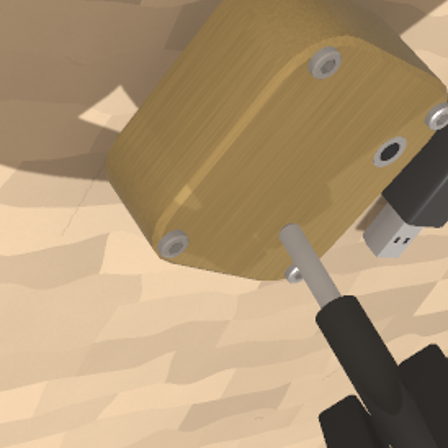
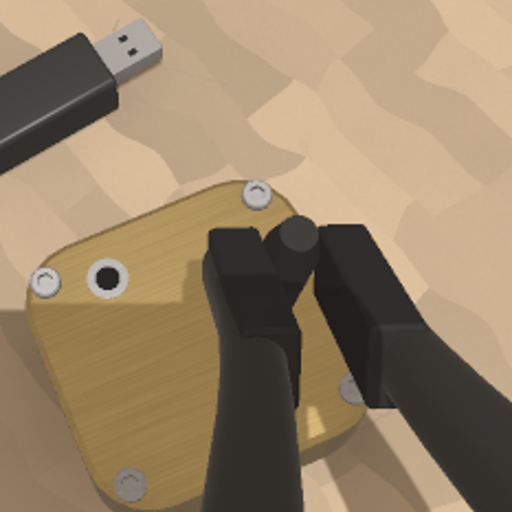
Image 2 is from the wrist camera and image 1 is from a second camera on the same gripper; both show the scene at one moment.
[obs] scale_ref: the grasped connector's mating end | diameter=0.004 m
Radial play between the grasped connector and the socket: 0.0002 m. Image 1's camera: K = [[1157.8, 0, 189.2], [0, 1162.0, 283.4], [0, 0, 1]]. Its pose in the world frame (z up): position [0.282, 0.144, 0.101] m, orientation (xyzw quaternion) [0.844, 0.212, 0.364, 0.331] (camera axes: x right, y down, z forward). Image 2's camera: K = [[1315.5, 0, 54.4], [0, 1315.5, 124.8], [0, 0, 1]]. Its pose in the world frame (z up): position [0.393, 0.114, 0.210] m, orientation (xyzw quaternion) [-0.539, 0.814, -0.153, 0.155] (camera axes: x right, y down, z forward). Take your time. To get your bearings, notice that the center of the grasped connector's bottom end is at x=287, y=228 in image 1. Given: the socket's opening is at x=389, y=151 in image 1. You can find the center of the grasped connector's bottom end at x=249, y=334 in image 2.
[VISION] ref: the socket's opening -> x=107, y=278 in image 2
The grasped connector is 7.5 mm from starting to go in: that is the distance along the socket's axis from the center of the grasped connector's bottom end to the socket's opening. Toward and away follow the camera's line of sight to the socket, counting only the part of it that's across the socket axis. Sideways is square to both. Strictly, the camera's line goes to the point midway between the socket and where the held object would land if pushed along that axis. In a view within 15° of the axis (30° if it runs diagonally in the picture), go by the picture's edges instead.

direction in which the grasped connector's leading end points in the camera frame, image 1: [-0.40, -0.76, 0.50]
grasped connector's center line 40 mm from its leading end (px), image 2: x=289, y=253
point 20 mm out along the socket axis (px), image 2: x=101, y=239
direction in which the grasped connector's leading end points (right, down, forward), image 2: [0.00, 0.42, 0.91]
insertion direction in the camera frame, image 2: [0.09, 0.42, 0.91]
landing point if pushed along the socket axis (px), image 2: x=247, y=346
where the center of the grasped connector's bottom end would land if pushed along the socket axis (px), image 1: x=265, y=199
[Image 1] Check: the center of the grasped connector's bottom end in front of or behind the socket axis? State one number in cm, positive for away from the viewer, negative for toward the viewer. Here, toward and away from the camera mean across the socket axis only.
-1.4
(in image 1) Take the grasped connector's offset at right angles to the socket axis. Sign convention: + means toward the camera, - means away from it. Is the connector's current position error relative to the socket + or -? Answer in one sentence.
The error is +.
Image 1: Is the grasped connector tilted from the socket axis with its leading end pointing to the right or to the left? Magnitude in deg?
right, 5°
